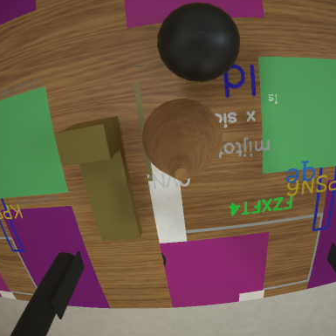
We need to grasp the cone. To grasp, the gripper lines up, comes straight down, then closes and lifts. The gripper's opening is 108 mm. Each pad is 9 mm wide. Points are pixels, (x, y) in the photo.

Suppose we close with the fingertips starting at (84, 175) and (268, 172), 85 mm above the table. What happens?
It's held firmly, and lifts cleanly.
